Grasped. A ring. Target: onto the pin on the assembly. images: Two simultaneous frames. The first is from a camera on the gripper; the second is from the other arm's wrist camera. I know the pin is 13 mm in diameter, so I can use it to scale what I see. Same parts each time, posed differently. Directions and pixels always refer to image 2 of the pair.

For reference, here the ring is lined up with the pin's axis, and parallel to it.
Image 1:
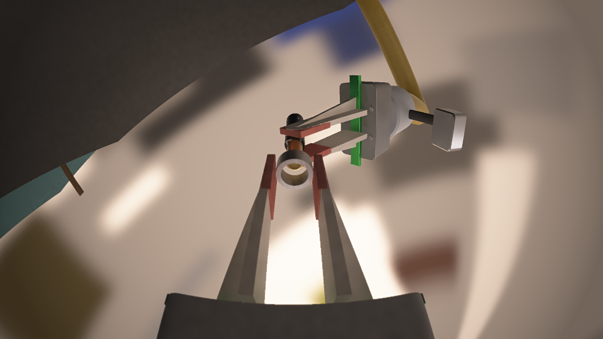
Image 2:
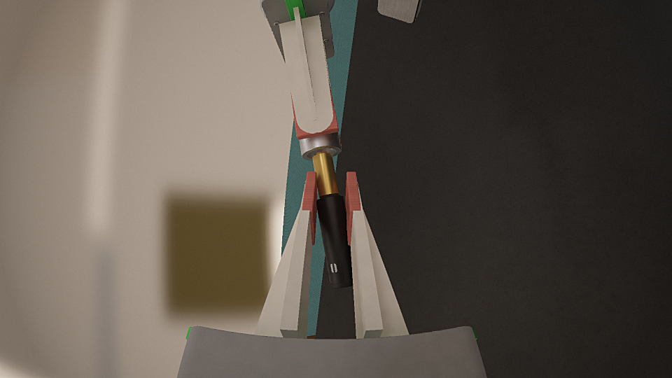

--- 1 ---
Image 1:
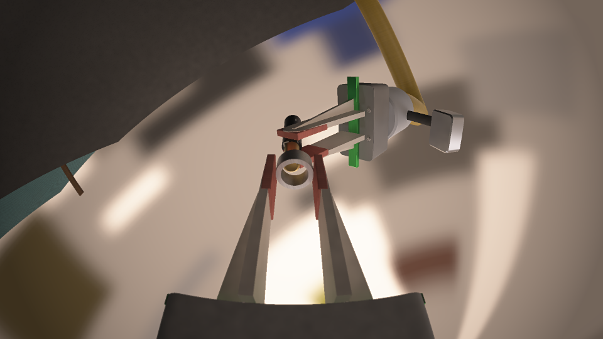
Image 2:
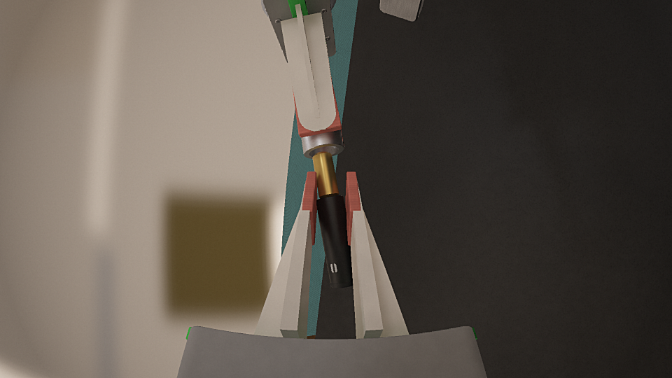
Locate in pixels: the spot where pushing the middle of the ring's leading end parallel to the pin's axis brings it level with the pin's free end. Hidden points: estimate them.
[324, 152]

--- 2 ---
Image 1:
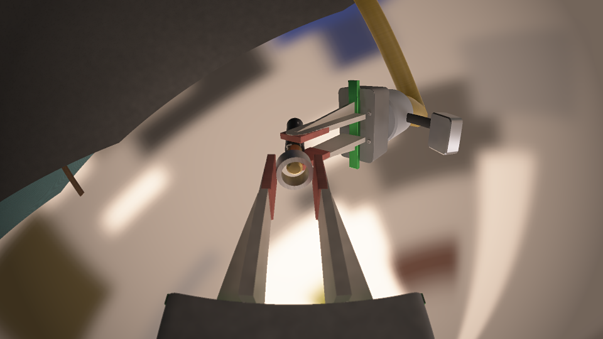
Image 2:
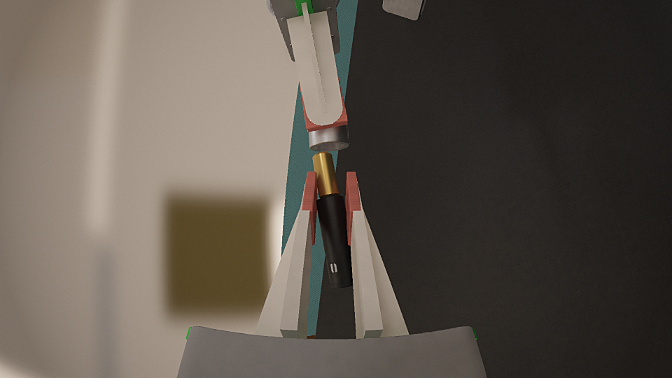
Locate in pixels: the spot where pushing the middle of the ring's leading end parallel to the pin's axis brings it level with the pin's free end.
[330, 152]

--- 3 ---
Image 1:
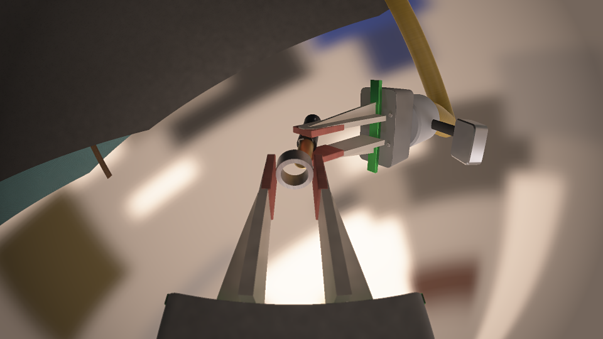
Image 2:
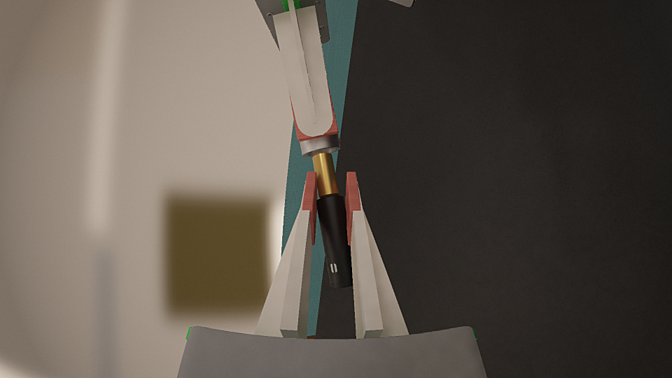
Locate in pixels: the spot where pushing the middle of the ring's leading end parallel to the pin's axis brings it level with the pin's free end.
[322, 156]

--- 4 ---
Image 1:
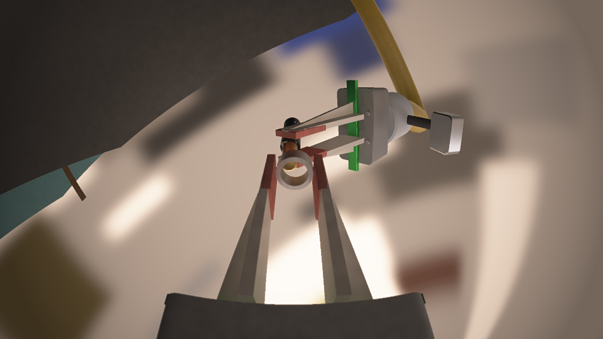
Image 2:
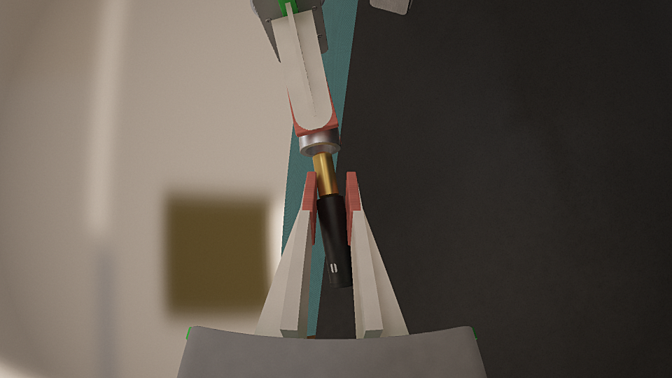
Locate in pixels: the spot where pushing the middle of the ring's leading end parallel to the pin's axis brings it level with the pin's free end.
[320, 151]
